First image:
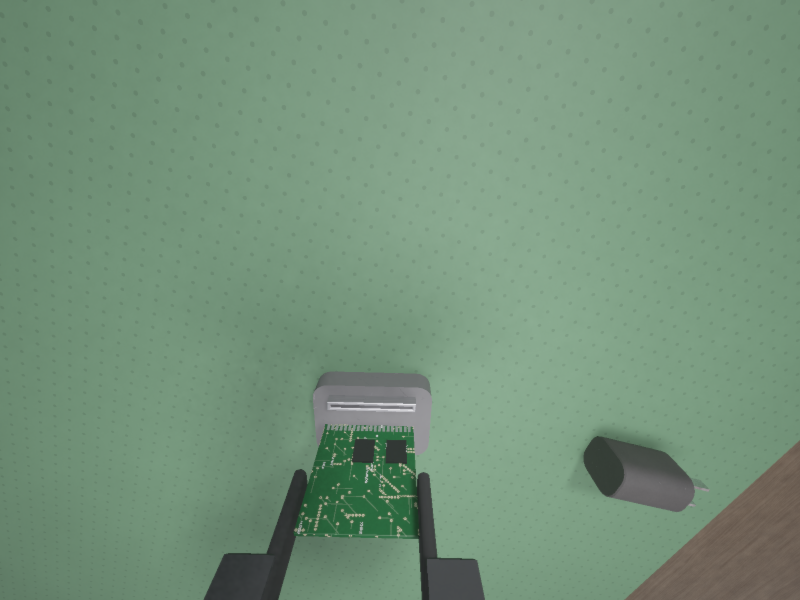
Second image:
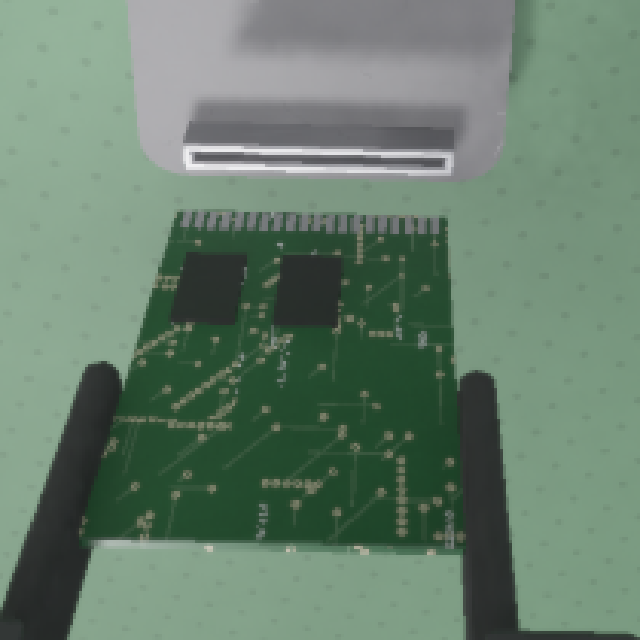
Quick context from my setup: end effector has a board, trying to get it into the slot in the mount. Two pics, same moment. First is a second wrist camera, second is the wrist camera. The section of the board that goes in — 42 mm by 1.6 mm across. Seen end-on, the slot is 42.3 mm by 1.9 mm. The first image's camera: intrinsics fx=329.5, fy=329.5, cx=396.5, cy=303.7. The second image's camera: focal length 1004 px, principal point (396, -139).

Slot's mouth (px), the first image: (371, 407)
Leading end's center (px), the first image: (369, 426)
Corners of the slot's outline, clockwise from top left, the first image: (330, 405), (412, 407), (412, 410), (330, 408)
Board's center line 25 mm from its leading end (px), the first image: (364, 470)
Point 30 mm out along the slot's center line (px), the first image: (366, 454)
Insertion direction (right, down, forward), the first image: [0.01, -0.38, 0.93]
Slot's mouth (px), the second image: (318, 160)
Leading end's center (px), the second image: (311, 216)
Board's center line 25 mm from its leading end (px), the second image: (296, 349)
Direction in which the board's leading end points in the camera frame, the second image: [0.01, -0.38, 0.93]
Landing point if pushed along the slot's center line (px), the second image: (318, 160)
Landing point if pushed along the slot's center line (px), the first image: (371, 407)

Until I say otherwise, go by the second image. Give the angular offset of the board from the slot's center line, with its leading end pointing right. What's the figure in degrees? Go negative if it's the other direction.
0
